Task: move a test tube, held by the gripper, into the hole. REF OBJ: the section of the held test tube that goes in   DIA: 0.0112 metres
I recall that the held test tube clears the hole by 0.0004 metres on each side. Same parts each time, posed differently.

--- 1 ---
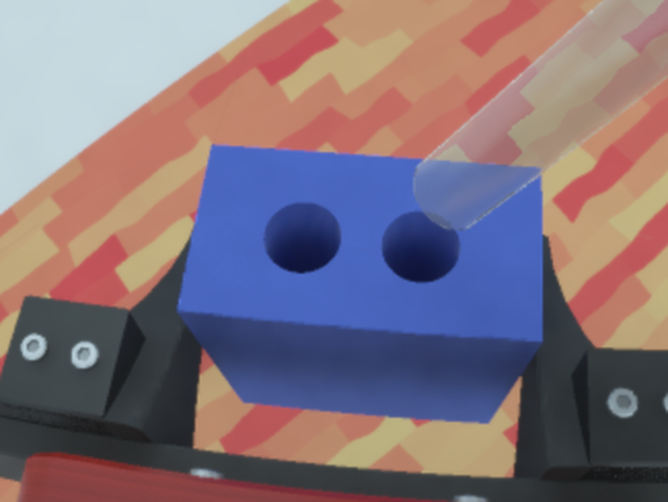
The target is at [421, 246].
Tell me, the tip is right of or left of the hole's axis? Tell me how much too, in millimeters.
2 mm right
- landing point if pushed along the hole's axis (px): [437, 233]

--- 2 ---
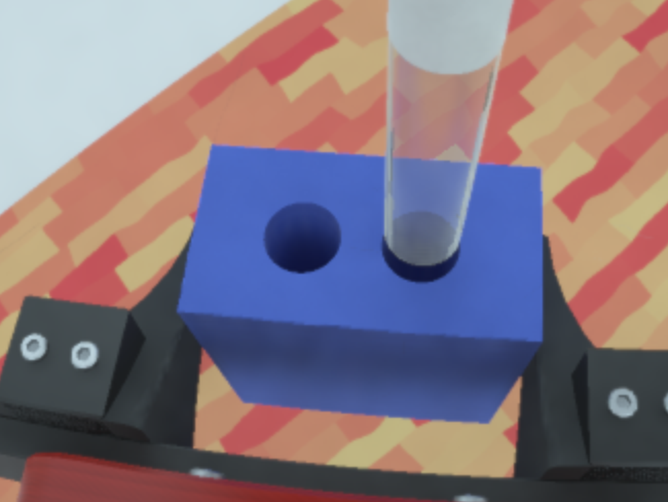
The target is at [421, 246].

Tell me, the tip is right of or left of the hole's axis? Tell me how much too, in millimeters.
0 mm
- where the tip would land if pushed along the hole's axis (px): [421, 246]

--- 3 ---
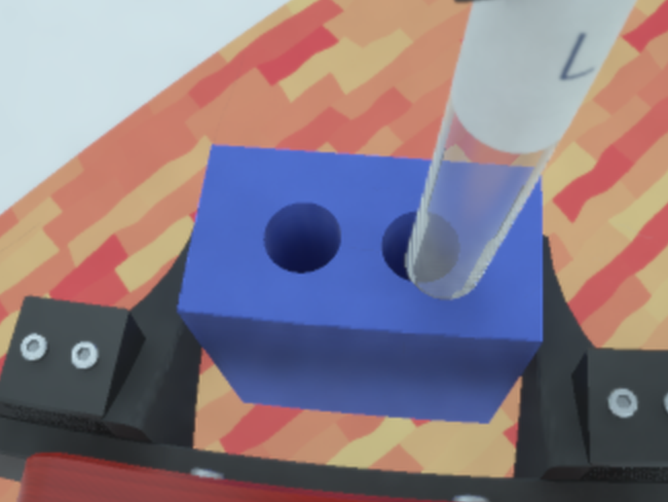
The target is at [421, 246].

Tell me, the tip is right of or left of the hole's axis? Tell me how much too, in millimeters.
4 mm right
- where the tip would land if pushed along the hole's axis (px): [441, 276]

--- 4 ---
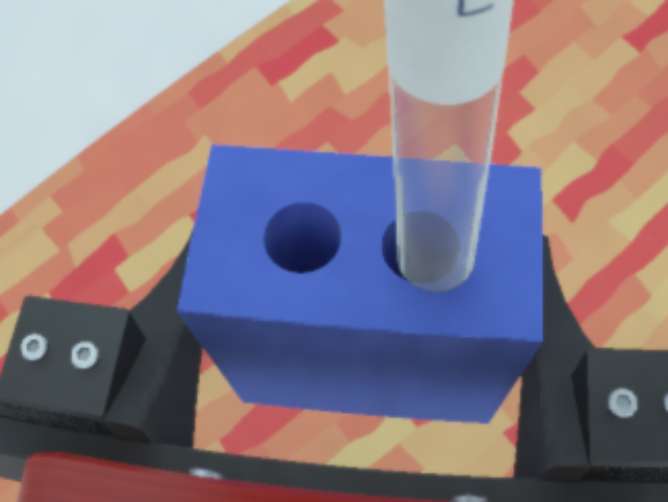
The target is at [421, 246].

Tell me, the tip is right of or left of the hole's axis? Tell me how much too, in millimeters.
2 mm right
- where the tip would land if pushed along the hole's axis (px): [434, 265]

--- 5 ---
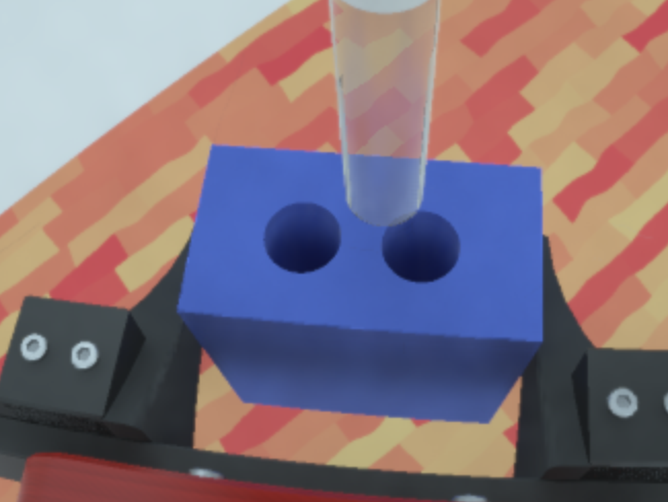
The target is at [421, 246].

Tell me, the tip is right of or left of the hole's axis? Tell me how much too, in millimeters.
6 mm left
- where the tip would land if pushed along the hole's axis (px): [384, 218]

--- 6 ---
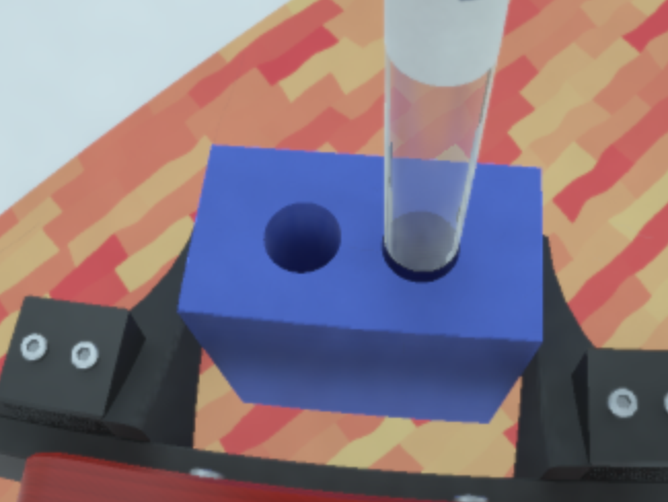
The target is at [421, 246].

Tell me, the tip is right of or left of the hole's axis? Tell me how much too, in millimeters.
0 mm
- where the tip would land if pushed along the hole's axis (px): [421, 246]

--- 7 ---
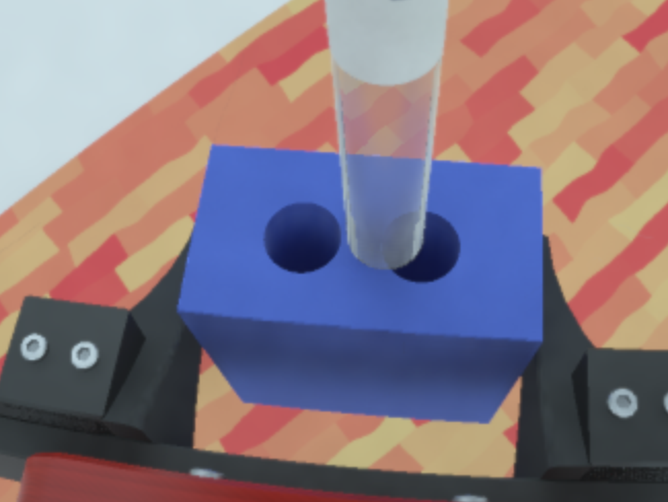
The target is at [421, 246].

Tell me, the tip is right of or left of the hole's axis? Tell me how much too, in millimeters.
5 mm left
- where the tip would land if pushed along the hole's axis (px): [385, 243]

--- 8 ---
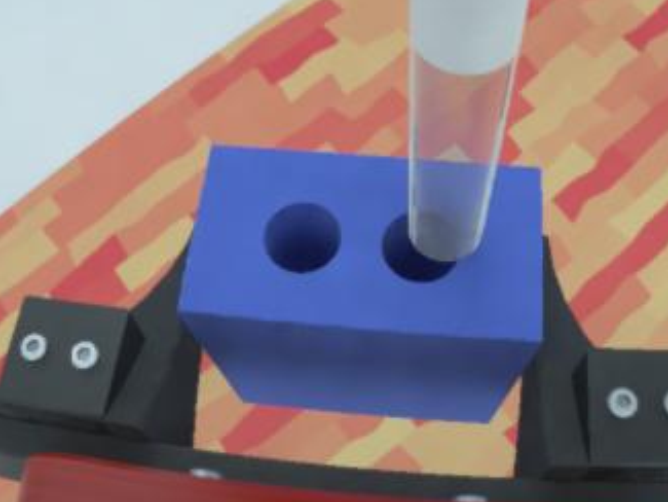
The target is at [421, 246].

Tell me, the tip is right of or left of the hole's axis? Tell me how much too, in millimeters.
3 mm right
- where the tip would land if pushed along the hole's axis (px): [444, 233]
